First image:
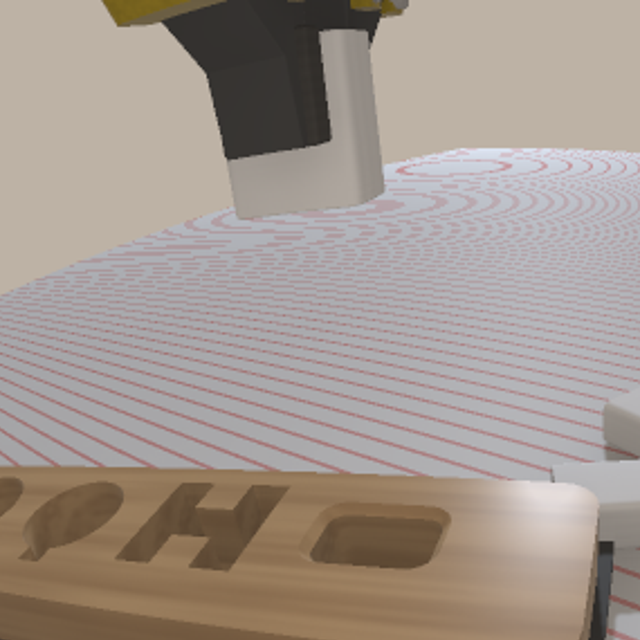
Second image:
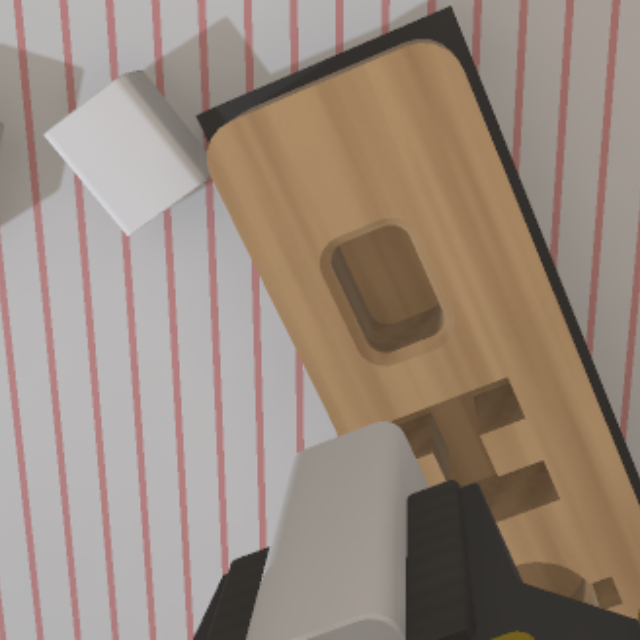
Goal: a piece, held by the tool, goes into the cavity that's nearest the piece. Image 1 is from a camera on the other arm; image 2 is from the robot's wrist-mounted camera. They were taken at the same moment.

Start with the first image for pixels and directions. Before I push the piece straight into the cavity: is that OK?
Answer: Yes. It's lined up and straight, so push it straight in.
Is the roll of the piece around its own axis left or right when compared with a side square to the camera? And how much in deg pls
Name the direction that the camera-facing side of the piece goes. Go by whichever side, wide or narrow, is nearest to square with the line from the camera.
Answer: Left, 25.8°
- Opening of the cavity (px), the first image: [374, 533]
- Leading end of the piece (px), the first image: [311, 204]
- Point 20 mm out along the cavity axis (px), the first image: [357, 445]
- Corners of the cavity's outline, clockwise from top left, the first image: [332, 506], [446, 512], [424, 564], [301, 554]
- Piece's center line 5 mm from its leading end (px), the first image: [306, 174]
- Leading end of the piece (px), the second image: [378, 515]
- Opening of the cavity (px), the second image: [387, 293]
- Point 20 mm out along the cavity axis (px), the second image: [384, 338]
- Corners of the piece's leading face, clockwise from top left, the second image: [284, 456], [395, 413], [469, 571], [363, 609]
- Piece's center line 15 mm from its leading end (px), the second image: [372, 621]
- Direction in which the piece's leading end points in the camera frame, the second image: [0.00, -0.22, 0.98]
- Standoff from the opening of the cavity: 65 mm
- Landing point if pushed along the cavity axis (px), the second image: [392, 296]
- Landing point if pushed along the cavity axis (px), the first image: [369, 534]
